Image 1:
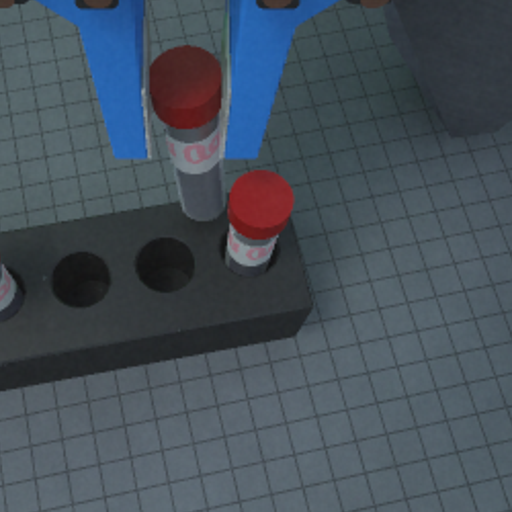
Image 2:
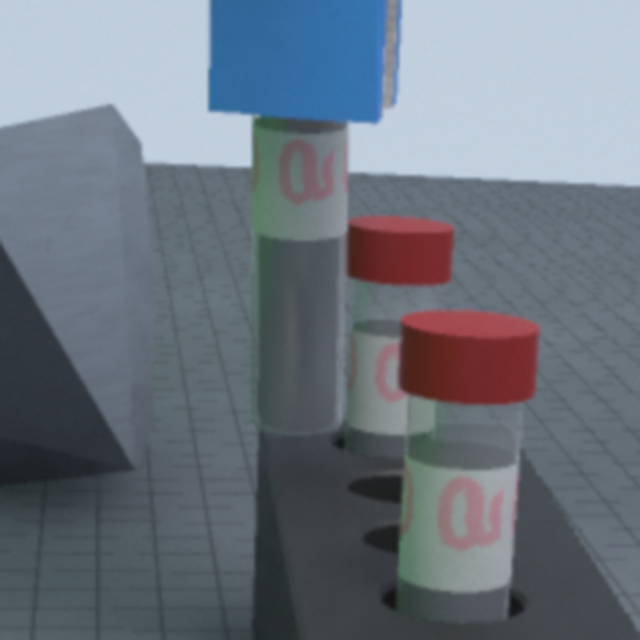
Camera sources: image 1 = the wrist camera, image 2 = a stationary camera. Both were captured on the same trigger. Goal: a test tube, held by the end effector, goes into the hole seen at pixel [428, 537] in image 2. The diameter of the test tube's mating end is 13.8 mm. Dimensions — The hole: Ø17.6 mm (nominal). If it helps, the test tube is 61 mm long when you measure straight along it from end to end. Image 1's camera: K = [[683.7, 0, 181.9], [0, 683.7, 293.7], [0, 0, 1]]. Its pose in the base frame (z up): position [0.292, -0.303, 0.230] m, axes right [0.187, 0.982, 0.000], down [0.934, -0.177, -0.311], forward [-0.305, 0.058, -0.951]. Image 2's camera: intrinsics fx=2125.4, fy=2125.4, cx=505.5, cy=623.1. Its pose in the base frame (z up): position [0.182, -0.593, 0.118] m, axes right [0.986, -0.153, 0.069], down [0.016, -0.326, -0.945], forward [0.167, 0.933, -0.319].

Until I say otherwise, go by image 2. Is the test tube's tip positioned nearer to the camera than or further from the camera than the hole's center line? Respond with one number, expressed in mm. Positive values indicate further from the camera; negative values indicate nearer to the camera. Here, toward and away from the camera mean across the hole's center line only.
38.9
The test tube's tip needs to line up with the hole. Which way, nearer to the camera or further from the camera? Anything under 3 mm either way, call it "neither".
nearer
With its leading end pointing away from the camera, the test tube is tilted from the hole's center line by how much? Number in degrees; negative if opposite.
5.6
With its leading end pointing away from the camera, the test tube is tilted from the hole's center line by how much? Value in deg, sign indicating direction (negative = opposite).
5.6
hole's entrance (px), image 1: [80, 278]
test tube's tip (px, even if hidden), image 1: [203, 202]
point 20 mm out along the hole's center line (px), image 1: [70, 253]
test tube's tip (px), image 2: [296, 425]
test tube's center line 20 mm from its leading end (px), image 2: [298, 296]
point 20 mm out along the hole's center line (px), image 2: [436, 392]
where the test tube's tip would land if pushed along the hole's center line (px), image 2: [295, 458]
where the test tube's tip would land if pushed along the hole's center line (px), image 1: [203, 209]
